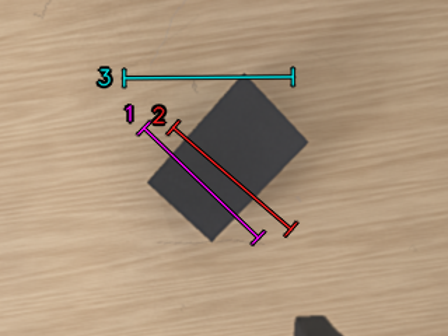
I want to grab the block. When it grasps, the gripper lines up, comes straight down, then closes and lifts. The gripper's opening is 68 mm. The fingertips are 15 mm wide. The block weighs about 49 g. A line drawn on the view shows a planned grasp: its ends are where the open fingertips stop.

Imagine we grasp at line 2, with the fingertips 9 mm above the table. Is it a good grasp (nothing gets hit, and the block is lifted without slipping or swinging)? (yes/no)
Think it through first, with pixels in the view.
Open fingertips: (173, 127) and (291, 229)
Way in: clear.
The fingers overlap it by 19 mm from their tips.
Width at the pads: 34 mm
Once gripped, the pads press on it head-on.
Weight: about 49 g
Center of mass: (223, 160), 3 mm horizontally from the middle of where it's gripped
The pads can hold that.
Answer: yes
